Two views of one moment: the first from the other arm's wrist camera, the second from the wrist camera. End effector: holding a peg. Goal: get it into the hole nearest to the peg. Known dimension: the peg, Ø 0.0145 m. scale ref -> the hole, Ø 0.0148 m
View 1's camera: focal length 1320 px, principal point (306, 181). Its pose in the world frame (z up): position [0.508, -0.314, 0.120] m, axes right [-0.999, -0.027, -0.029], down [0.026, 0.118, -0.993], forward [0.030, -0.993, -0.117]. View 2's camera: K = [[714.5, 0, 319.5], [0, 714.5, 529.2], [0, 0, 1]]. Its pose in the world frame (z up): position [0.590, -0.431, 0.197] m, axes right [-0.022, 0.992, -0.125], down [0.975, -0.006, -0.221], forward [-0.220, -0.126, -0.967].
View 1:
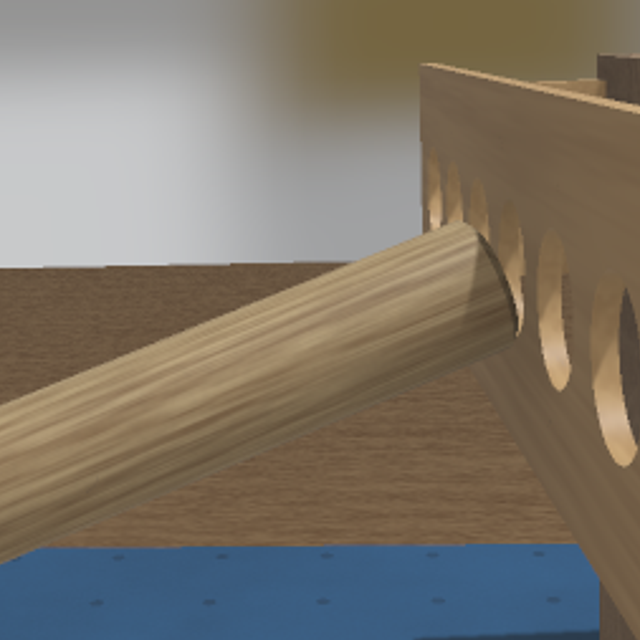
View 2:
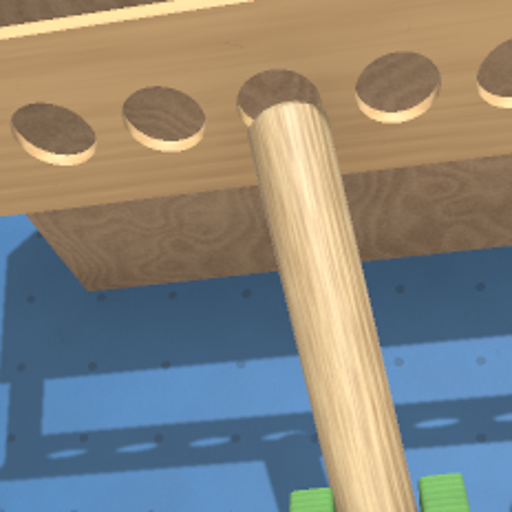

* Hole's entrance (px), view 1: (511, 267)
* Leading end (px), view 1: (491, 280)
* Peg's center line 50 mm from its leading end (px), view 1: (43, 466)
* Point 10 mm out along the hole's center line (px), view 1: (417, 271)
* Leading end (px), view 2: (285, 120)
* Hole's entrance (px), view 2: (279, 105)
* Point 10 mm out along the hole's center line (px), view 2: (280, 154)
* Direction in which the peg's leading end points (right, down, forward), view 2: [-0.23, -0.97, -0.07]
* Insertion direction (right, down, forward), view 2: [-0.04, -0.97, 0.23]
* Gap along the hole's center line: 2 mm
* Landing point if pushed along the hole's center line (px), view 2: (285, 109)
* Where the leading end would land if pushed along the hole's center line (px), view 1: (513, 279)
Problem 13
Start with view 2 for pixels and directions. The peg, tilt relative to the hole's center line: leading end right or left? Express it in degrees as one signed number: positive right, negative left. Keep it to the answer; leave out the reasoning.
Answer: -11.6
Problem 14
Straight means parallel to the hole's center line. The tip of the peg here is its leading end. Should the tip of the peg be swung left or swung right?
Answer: It should be swung right.
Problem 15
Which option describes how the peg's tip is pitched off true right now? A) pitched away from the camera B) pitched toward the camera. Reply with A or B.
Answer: B
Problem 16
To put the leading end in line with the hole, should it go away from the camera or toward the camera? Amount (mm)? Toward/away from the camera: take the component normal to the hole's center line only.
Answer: Toward, 1 mm
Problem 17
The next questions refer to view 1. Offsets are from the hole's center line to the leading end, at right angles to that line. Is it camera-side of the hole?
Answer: Yes.
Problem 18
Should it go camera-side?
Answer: No.
